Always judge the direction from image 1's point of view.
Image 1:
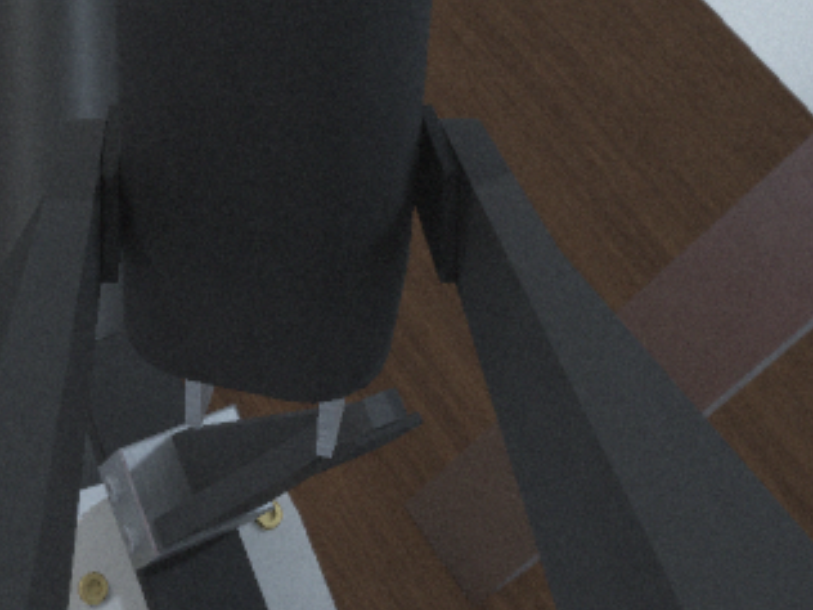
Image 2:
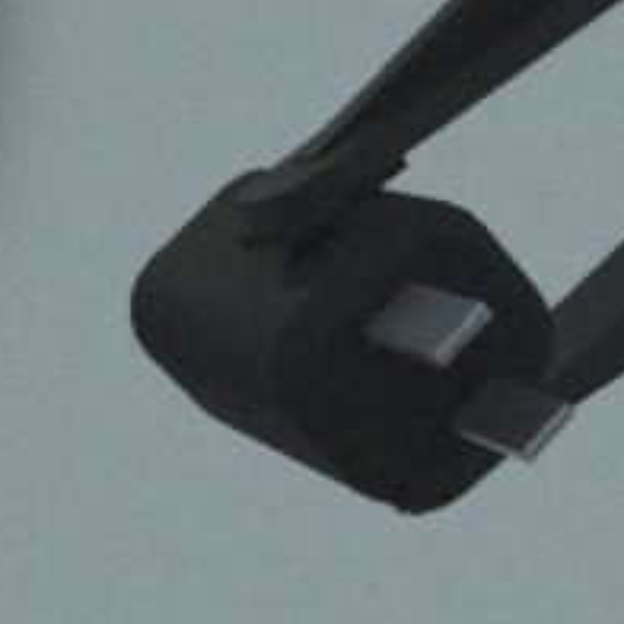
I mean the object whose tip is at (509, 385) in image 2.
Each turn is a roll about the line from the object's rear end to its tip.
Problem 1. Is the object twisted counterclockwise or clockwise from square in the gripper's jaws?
Clockwise
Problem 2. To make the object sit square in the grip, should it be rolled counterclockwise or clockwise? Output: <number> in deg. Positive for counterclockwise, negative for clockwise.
+15
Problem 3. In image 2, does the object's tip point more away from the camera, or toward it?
Toward
